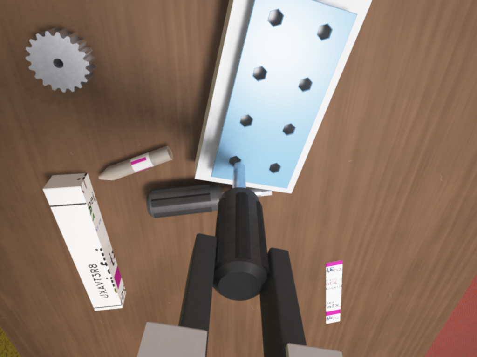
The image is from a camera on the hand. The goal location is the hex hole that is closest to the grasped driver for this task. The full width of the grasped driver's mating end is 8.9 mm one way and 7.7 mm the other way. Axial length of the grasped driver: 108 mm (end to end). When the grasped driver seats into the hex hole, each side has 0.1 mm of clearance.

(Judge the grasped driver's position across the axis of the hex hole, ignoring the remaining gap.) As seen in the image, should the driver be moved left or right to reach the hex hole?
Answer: Left
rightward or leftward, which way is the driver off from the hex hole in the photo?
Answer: rightward
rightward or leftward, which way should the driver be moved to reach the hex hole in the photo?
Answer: leftward
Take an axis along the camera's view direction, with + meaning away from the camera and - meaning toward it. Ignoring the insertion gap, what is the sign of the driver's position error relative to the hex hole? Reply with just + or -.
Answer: +
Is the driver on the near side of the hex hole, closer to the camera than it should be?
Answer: No
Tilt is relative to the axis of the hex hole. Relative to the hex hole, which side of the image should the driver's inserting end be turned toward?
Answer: Left
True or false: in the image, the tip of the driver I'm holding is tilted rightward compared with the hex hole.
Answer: True
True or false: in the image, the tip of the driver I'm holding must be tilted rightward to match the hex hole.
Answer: False
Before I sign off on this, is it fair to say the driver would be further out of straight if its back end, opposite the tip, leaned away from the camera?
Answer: No
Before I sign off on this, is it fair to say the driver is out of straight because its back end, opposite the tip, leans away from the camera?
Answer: No
